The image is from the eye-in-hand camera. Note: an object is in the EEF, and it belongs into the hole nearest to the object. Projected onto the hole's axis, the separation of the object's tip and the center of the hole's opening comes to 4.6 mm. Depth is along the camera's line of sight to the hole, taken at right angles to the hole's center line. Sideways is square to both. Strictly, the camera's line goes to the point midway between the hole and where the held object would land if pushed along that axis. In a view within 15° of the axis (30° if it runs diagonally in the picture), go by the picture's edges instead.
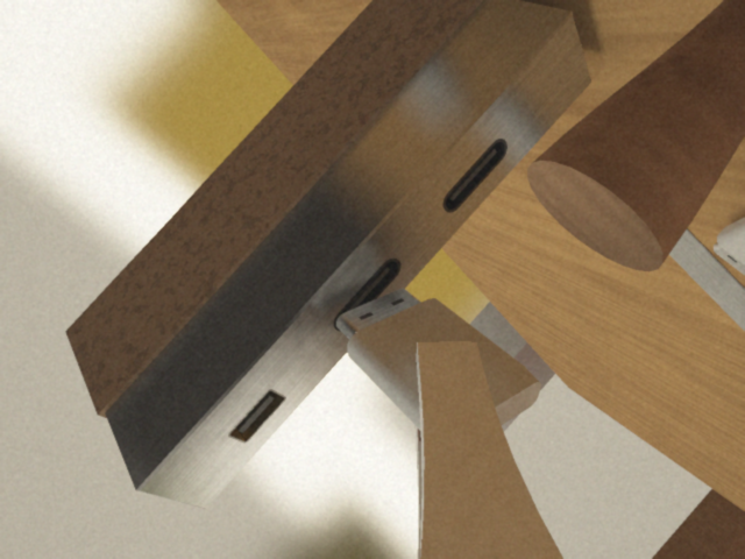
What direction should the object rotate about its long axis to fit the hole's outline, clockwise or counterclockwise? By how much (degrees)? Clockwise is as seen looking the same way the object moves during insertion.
36° counterclockwise

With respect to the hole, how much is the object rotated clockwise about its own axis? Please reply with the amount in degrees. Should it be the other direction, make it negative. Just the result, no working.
36

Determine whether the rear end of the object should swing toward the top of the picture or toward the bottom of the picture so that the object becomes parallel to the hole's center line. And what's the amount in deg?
1° down

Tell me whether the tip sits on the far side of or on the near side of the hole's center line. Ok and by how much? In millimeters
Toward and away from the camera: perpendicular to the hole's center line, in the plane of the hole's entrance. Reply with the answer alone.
0.0 mm

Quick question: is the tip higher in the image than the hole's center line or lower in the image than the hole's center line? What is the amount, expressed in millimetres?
1.8 mm lower

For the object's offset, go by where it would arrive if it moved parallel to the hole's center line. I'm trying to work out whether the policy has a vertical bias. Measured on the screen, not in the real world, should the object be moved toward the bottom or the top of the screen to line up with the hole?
Top

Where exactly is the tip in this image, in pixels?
(372, 307)

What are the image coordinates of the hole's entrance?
(367, 294)

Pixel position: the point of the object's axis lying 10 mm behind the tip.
(393, 326)

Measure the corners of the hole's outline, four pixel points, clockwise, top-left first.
(391, 258), (401, 268), (344, 331), (333, 322)

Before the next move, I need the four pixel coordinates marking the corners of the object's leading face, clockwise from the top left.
(336, 315), (405, 285), (405, 300), (336, 330)

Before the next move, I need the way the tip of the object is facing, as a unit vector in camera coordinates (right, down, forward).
[-0.58, -0.48, 0.66]

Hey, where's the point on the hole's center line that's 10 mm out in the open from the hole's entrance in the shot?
(387, 312)

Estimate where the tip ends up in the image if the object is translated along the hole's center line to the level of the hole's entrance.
(363, 299)

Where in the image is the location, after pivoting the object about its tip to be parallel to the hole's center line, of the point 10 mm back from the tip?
(392, 326)

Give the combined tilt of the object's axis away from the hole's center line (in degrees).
1
